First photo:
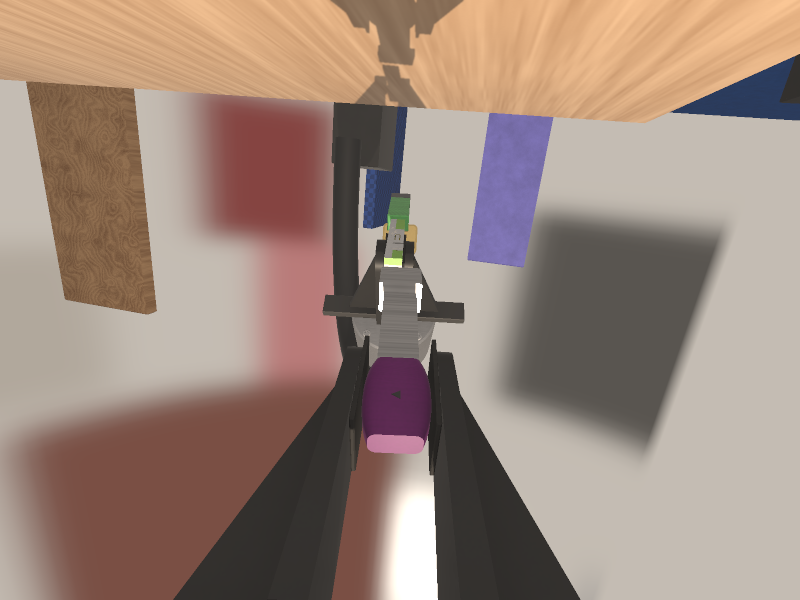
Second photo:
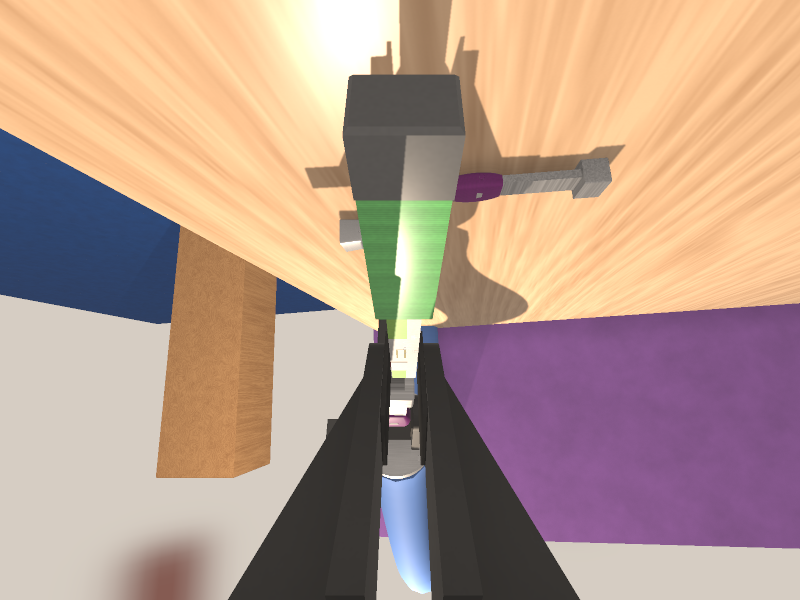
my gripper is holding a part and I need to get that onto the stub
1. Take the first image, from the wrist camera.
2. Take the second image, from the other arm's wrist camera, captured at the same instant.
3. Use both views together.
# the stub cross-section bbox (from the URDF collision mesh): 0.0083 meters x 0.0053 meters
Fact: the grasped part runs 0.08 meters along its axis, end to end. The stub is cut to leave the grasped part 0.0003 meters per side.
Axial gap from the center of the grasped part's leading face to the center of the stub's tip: 17 mm
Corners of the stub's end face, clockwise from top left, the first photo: (384, 257), (402, 258), (401, 269), (383, 268)
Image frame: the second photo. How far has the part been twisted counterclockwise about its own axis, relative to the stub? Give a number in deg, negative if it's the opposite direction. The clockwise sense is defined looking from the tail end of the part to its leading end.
0
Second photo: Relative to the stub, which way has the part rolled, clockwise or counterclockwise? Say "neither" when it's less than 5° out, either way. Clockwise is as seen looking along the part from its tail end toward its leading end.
neither
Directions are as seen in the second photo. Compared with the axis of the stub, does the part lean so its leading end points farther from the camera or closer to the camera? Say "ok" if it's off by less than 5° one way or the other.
ok
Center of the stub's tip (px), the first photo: (392, 263)
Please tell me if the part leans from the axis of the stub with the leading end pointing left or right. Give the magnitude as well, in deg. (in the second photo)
1° right
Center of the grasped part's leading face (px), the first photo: (400, 281)
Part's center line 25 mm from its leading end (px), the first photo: (399, 314)
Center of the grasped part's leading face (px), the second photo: (393, 383)
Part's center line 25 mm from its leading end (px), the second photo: (393, 398)
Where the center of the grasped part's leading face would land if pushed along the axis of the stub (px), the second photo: (392, 371)
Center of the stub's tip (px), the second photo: (403, 370)
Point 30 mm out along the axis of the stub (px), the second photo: (403, 390)
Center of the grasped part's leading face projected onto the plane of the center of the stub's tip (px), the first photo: (401, 264)
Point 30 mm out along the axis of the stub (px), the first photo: (388, 295)
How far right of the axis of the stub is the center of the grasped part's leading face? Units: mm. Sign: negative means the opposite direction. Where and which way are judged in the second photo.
-4
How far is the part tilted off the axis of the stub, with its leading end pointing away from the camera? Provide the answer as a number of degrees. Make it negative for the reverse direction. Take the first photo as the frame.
-1
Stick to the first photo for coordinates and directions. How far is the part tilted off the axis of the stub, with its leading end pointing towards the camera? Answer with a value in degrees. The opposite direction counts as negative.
1
